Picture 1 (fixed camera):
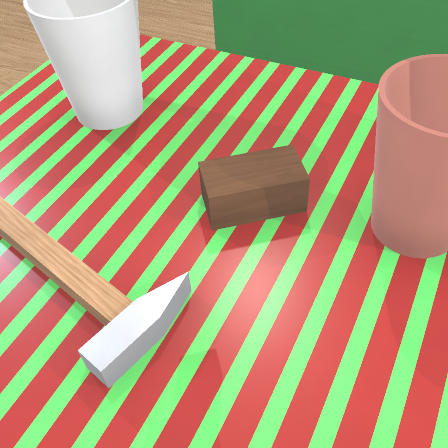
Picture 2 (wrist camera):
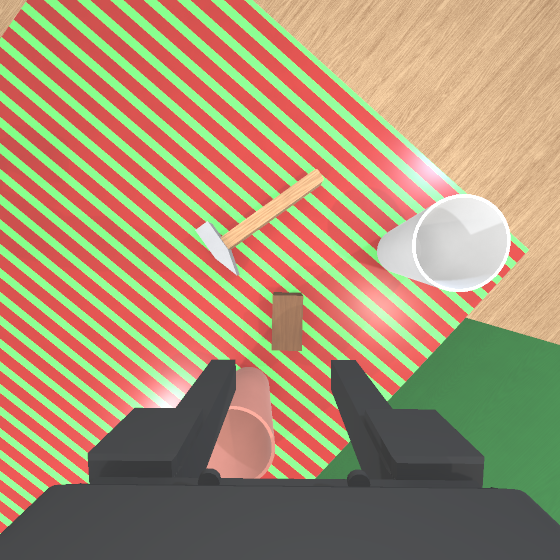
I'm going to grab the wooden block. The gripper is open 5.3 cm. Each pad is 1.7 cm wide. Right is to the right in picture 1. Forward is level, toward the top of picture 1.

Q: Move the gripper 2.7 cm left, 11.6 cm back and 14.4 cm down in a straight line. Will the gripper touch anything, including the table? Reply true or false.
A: false
